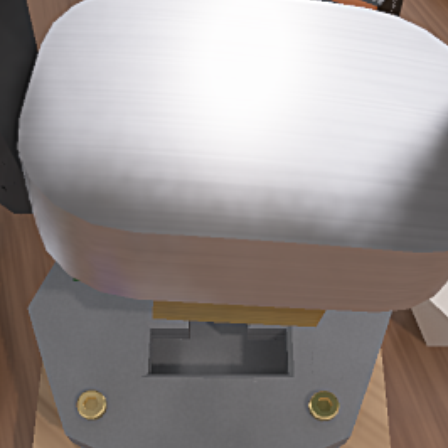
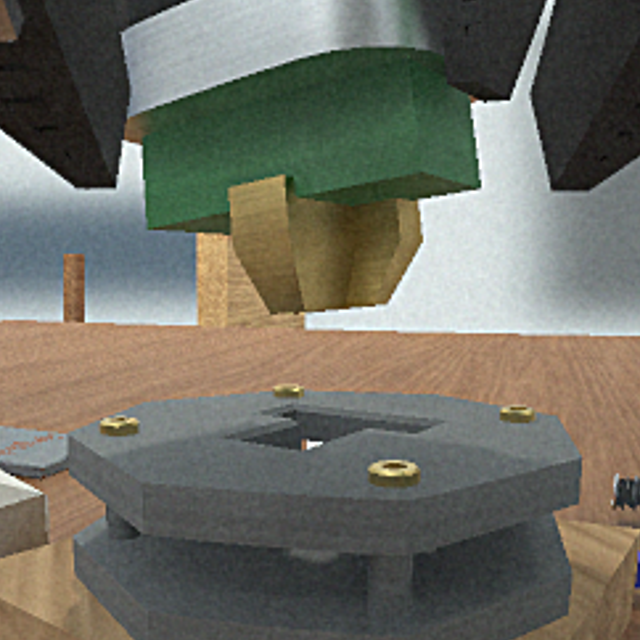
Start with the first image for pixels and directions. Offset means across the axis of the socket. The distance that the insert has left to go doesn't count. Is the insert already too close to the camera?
Yes
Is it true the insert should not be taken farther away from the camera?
No
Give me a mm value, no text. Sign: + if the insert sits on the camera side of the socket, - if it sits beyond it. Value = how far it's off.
2.8
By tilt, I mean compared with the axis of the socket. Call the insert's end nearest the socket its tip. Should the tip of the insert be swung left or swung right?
It should be swung right.
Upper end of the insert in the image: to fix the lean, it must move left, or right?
left
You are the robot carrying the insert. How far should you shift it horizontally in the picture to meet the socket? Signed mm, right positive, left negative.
-2.0 mm
